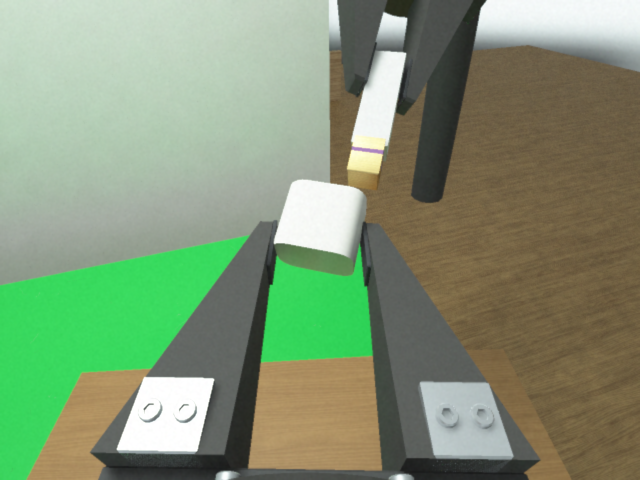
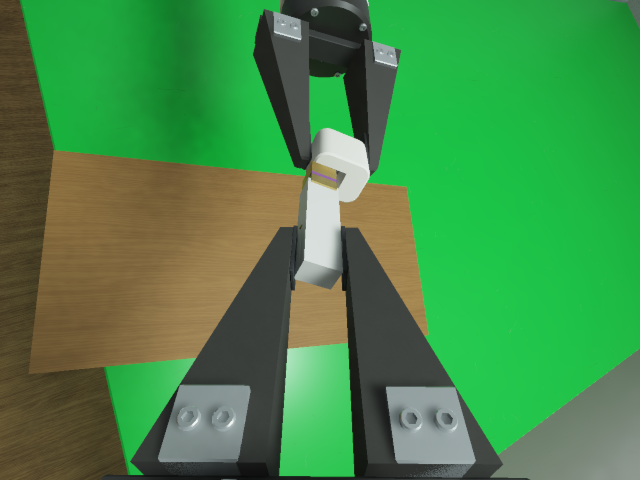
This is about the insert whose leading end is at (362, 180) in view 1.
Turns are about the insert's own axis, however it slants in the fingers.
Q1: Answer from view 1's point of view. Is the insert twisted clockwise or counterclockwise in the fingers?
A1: Counterclockwise

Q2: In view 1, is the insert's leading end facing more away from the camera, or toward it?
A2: Toward
